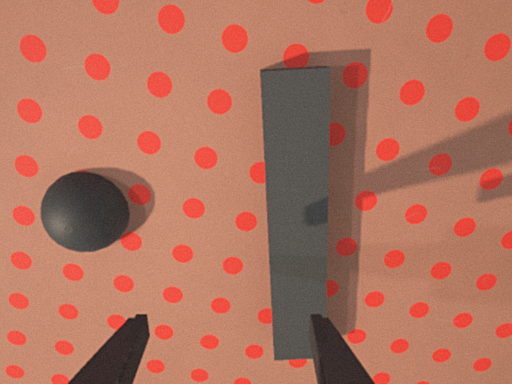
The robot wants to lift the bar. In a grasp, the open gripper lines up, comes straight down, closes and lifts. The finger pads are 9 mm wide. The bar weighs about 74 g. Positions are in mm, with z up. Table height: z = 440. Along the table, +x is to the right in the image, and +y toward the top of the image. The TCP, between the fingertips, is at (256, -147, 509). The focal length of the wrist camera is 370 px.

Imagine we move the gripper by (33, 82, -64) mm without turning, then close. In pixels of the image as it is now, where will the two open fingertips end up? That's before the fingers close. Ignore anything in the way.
(235, 98) and (368, 98)

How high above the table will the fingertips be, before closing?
5 mm

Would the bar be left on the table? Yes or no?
No

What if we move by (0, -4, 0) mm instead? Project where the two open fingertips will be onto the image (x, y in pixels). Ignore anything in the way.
(150, 332) and (308, 332)

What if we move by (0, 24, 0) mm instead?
(142, 274) and (312, 274)

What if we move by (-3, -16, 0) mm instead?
(145, 354) and (299, 354)

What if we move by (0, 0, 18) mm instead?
(135, 360) and (315, 360)

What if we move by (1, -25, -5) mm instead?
(161, 362) and (307, 362)

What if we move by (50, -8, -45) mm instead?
(268, 275) and (391, 276)
